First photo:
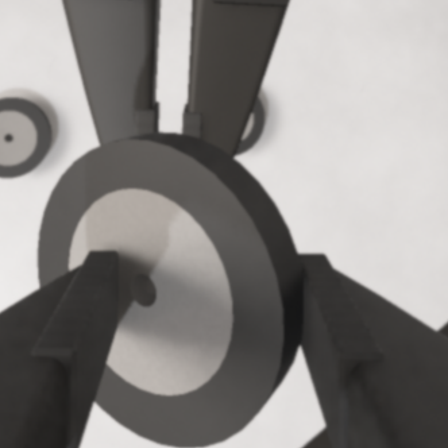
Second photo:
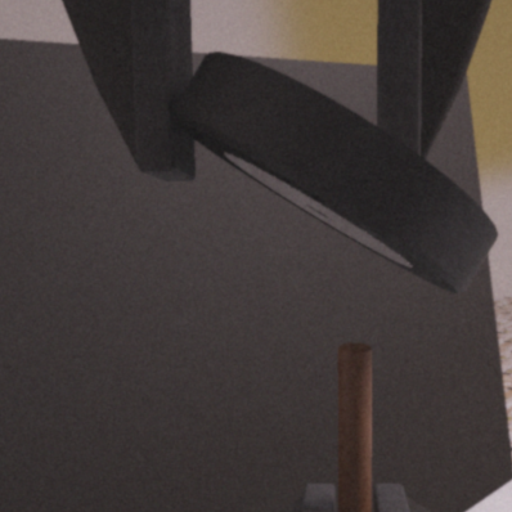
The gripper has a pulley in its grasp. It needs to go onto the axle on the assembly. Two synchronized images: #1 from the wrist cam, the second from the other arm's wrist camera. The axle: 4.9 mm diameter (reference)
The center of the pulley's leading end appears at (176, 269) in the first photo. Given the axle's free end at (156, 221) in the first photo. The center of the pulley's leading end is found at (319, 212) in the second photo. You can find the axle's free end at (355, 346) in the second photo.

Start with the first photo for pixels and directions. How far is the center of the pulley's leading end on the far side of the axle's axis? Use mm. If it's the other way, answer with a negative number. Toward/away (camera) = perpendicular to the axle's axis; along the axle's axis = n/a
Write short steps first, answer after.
The first photo: leading end at (176, 269), axle at (156, 221)
The second photo: leading end at (319, 212), axle at (355, 346)
Let g be the gap along the axis, d the offset away from the first photo's camera, and s the offset to the right in the first photo
s ≈ 5.5 mm
In the first photo it looks 6.3 mm out along the axis: 0.26 g + 0.96 d - 0.09 s = 6.3
In the second photo it looks 19.1 mm out along the axis: 0.97 g + 0.24 d + 0.04 s = 19.1
Solving: g = 19.0 mm, d = 1.9 mm
Answer: 1.9
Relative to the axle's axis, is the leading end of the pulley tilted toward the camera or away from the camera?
toward
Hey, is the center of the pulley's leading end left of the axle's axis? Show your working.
Leading end at (176, 269), axle at (156, 221)
Gap along the axis ≈ 18.9 mm
Pushed straight on, it lands at (181, 237)
Its miss has a component of 27.2 px right
Scale that way ≈ 4.95 px/mm
Offset = 27.2 / 4.95 = 5.5 mm
Answer: no
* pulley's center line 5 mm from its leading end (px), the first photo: (158, 280)
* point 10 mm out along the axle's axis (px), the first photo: (152, 235)
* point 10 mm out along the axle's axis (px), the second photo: (355, 277)
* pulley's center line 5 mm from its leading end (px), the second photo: (337, 182)
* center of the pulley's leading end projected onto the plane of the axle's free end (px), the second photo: (320, 341)
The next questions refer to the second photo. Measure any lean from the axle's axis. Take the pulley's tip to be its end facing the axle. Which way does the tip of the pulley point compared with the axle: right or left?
Left
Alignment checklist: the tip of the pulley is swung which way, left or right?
left
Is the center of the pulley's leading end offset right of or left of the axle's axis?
left
